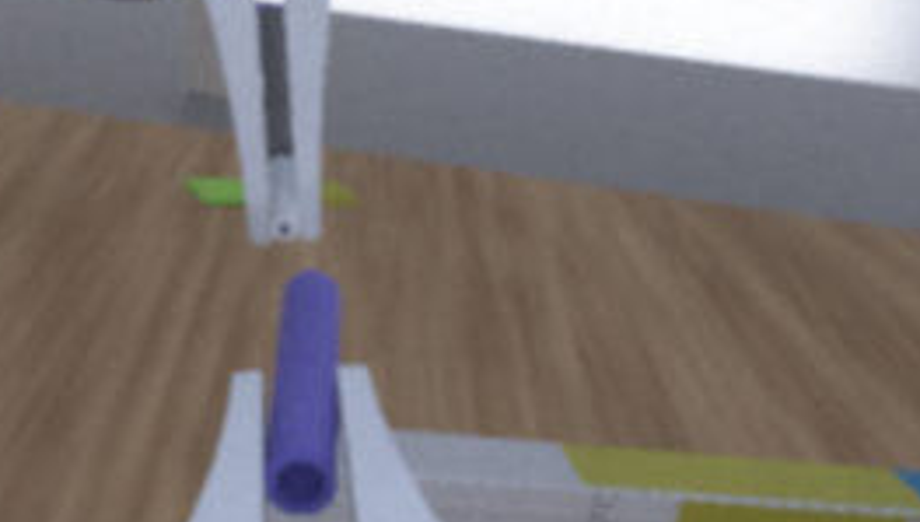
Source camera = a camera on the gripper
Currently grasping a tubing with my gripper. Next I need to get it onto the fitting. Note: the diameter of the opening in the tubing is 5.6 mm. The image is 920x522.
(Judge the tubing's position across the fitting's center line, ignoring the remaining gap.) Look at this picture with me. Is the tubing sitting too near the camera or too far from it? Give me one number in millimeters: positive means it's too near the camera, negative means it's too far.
+2 mm

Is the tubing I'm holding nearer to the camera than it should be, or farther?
It's nearer than it should be.

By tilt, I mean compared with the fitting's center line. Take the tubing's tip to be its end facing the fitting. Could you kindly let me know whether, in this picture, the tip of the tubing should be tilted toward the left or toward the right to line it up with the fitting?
The tip should be tilted toward the left.

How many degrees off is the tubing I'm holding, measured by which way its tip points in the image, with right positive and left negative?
4°

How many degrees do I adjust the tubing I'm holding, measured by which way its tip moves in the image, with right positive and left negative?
-4°

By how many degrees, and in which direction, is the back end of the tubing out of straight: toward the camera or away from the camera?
2°, toward the camera

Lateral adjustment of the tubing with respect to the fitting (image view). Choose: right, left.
Left
